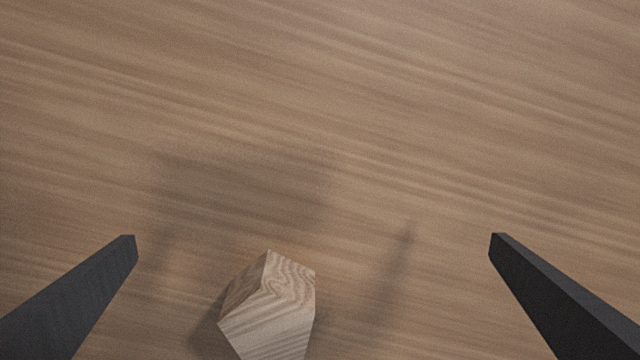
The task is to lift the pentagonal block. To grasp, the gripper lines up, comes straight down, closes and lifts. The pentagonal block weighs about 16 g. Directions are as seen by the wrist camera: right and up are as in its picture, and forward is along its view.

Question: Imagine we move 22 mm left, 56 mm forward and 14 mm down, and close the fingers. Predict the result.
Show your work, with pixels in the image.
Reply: Open fingertips: [149, 255] and [378, 253]
Their height above the table: 5 mm
Way in: clear.
The fingers overlap it by 23 mm from their tips.
They meet a corner or a slope.
That's too steep for friction to hold.
Answer: It slips out as the fingers close.

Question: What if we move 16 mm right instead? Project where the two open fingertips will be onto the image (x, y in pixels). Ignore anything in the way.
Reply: [195, 245] and [546, 243]

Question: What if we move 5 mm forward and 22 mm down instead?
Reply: [144, 318] and [480, 315]

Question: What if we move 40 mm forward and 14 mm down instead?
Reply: [187, 265] and [443, 263]
